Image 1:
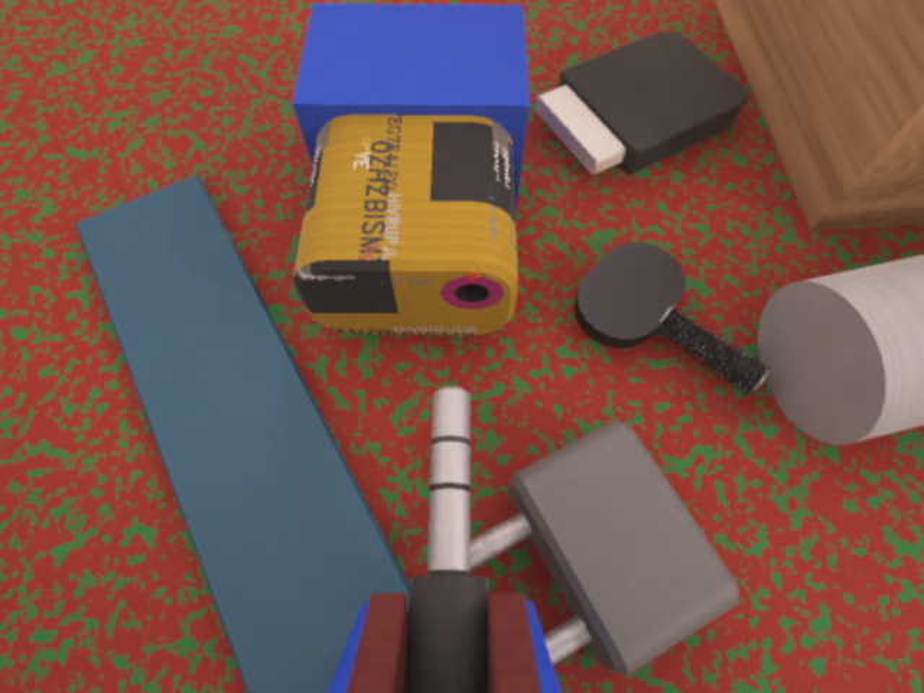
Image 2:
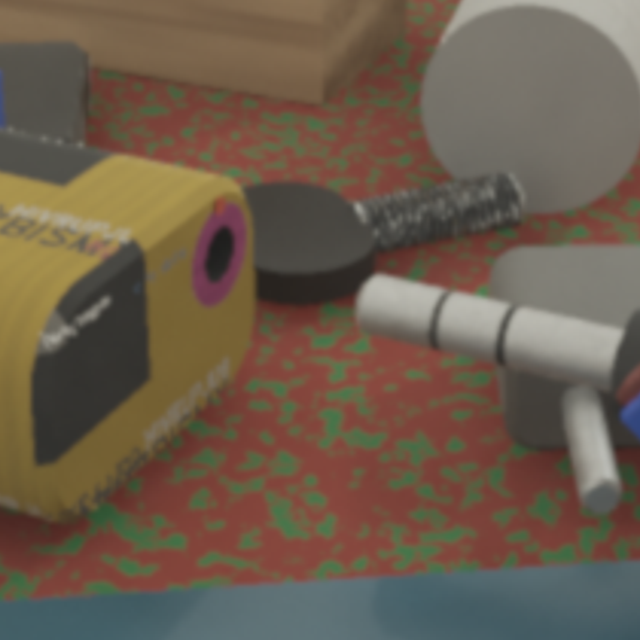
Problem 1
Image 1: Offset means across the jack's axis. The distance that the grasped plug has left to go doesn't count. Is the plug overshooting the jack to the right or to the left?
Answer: left
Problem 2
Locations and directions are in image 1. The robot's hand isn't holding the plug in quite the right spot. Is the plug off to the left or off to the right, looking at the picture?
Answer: It's off to the left.
